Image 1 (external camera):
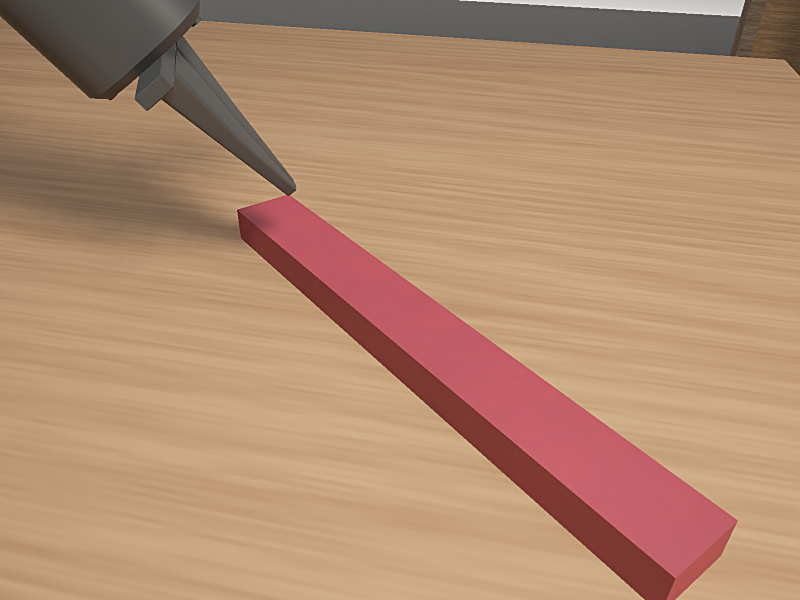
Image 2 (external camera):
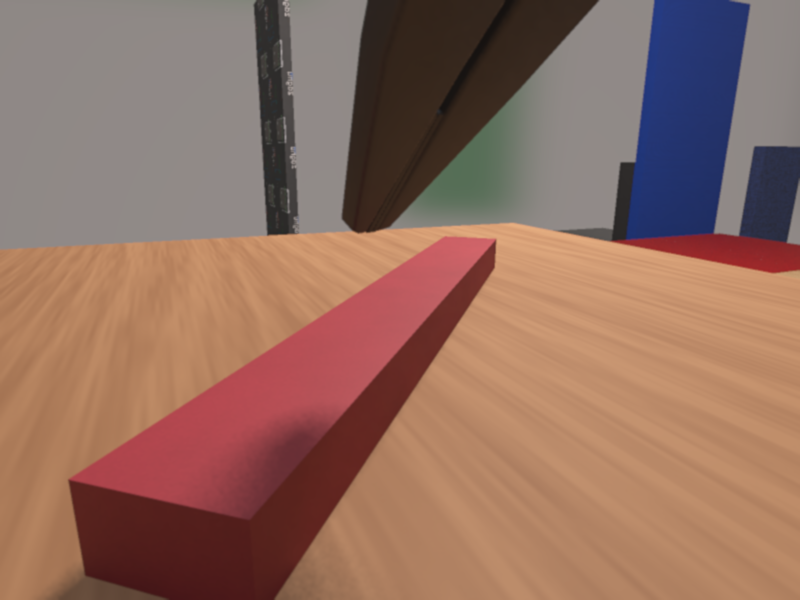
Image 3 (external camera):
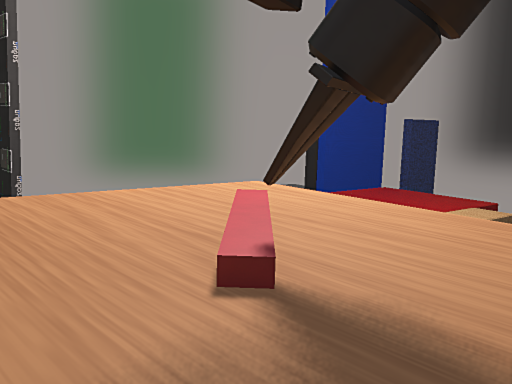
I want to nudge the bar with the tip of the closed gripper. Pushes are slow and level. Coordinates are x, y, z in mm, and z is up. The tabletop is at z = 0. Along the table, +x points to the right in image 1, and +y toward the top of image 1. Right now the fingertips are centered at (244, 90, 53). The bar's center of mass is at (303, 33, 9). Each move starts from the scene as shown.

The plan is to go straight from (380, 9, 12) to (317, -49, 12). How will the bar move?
It slides, and turns clockwise by about 25° (seen from above).

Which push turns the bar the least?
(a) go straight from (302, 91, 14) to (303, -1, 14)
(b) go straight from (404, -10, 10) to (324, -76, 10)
(a)

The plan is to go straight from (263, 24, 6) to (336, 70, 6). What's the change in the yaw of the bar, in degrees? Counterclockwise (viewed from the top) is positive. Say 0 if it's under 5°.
-27

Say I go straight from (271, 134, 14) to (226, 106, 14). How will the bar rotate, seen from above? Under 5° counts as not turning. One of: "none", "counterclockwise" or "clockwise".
counterclockwise

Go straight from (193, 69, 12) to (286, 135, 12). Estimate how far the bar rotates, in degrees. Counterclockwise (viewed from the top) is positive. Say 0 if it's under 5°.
-23

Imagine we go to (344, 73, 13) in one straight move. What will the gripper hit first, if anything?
Nothing
